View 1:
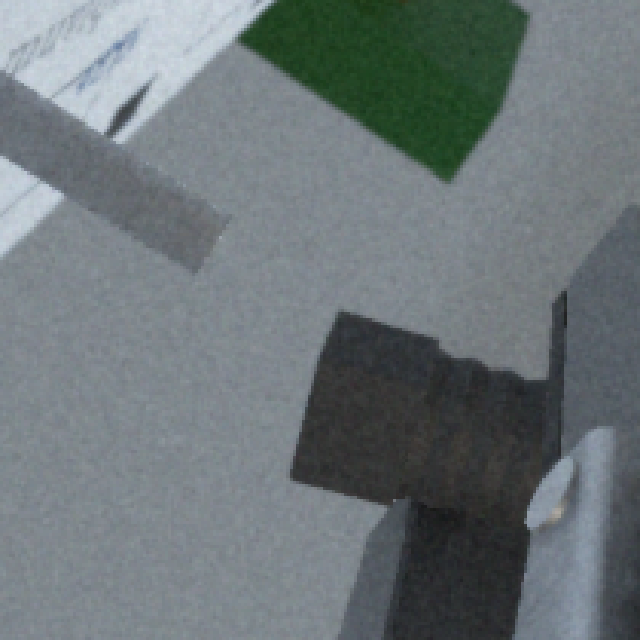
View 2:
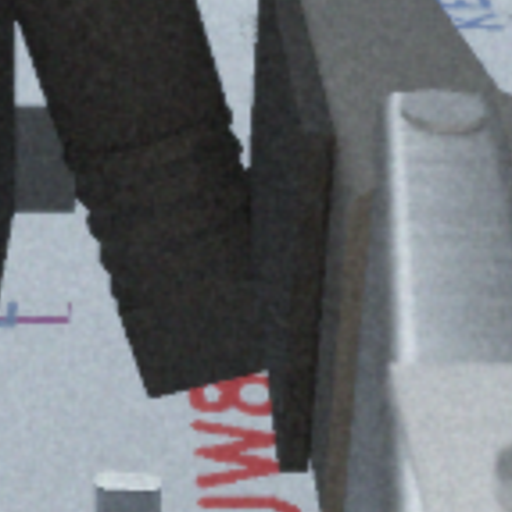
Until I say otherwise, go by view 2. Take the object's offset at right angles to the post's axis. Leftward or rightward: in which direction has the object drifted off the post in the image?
Rightward

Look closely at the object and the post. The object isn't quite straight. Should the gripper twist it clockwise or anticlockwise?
clockwise

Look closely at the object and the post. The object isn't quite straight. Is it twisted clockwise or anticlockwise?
anticlockwise

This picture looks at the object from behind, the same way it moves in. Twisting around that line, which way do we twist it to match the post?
Clockwise.

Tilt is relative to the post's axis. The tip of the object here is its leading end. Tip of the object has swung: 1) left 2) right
2

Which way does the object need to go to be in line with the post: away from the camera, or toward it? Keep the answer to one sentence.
It needs to go toward the camera.
